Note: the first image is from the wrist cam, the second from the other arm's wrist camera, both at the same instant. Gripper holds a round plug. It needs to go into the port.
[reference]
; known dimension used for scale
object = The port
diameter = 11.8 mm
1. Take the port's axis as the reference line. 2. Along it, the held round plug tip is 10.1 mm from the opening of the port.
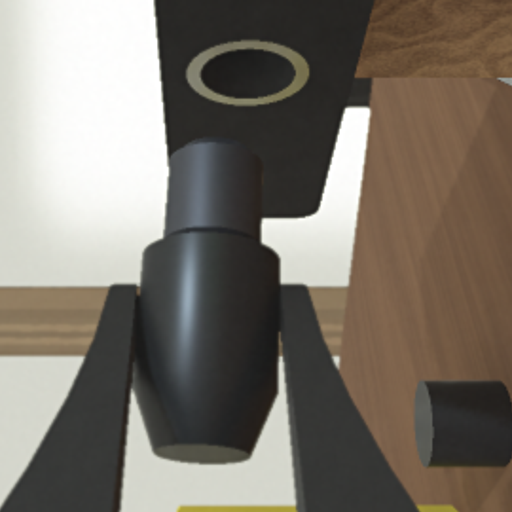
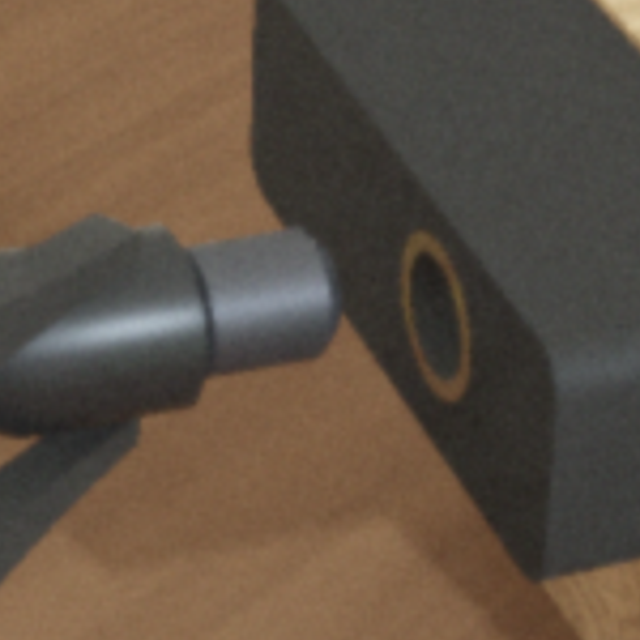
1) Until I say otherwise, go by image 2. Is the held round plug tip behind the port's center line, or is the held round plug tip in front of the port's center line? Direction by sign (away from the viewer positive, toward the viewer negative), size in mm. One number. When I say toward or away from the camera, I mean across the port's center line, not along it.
-1.0

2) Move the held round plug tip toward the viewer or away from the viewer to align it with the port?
away

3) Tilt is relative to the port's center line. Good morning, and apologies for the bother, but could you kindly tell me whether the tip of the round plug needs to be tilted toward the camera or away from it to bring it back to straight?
Toward

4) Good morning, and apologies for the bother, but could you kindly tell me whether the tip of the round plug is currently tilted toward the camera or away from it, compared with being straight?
Away

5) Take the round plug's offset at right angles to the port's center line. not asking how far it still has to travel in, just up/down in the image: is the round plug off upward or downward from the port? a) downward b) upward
b

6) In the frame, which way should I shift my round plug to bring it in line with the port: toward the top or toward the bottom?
bottom

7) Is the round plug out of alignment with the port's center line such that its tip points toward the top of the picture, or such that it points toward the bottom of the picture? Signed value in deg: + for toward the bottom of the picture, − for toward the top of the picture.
1
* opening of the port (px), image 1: (247, 74)
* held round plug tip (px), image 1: (216, 153)
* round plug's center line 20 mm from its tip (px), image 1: (208, 309)
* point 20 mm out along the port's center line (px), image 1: (250, 223)
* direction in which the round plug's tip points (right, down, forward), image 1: [0.05, -0.90, 0.43]
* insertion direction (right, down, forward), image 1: [0.00, -0.92, 0.40]
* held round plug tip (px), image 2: (322, 290)
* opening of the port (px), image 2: (435, 316)
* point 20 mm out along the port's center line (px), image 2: (220, 359)
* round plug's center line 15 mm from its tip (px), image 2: (160, 318)
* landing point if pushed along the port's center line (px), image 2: (430, 269)
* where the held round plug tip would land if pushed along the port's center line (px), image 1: (216, 81)
